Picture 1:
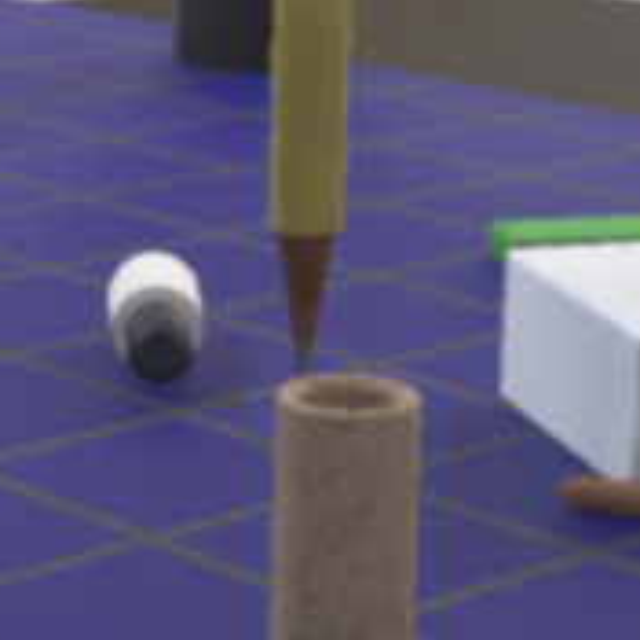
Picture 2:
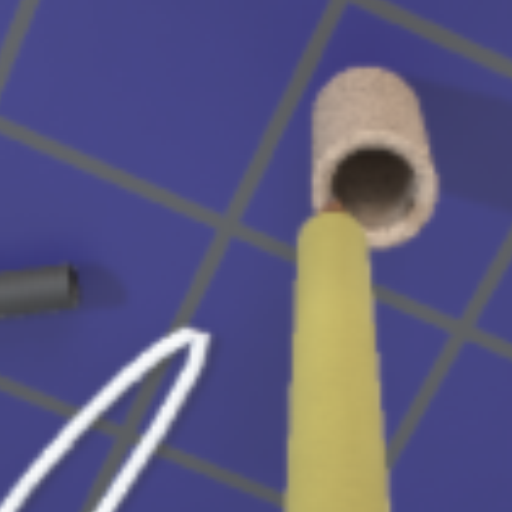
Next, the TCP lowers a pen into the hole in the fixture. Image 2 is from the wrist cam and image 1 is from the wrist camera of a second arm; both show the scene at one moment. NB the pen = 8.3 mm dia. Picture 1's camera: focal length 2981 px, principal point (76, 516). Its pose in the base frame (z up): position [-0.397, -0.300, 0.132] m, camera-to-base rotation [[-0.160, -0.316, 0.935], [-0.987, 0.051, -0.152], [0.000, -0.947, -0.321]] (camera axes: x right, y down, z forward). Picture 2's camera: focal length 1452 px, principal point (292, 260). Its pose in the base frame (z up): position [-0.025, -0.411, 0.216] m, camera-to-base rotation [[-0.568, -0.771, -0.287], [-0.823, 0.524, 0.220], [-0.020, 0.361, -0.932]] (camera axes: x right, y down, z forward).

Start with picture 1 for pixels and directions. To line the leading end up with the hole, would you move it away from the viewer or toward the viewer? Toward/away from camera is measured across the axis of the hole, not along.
toward
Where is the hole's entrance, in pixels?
(348, 393)
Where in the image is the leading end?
(302, 376)
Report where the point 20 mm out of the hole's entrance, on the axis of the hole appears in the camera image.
(353, 221)
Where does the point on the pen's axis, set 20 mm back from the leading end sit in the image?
(306, 204)
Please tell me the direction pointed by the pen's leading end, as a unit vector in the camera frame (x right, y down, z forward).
[0.00, 0.95, 0.32]
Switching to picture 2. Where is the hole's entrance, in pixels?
(374, 191)
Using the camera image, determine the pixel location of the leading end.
(331, 197)
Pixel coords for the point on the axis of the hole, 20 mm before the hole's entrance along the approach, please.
(379, 244)
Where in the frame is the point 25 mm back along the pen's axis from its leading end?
(333, 267)
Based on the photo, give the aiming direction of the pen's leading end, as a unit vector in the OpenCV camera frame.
[0.02, -0.36, 0.93]
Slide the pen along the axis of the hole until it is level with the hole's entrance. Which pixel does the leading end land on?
(331, 194)
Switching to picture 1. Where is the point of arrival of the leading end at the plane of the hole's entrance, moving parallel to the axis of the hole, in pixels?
(302, 388)
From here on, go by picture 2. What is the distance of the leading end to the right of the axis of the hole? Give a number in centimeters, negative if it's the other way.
-0.55
